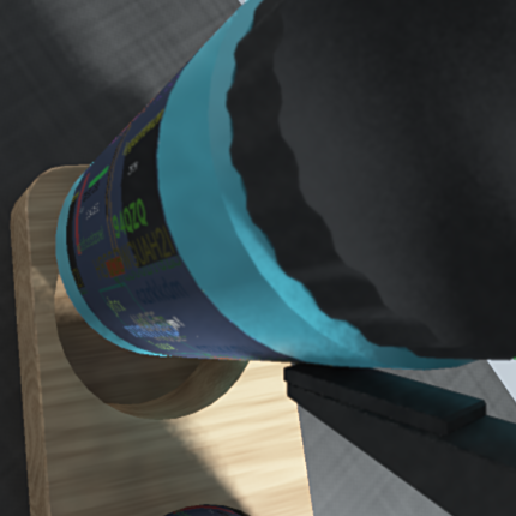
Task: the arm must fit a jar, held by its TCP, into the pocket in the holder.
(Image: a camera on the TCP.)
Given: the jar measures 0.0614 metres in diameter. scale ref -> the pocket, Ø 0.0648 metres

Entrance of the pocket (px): (163, 302)
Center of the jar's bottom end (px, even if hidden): (157, 246)
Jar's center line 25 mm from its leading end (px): (190, 232)
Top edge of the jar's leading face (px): (141, 152)
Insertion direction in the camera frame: [-0.32, 0.21, 0.92]
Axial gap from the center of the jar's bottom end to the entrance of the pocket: 2.8 mm
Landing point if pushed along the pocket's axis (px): (154, 247)
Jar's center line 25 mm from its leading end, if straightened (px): (191, 236)
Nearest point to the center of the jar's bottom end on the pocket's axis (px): (167, 302)

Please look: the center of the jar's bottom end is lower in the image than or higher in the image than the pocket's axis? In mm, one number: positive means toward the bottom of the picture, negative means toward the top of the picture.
-16.3

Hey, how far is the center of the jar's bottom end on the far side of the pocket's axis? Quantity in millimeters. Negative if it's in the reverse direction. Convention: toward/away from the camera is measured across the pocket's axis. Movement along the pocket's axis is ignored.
-0.1

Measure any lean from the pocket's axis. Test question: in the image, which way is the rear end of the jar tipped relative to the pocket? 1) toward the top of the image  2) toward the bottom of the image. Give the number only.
1

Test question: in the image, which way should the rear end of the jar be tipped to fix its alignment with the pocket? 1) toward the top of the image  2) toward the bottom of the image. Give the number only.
2
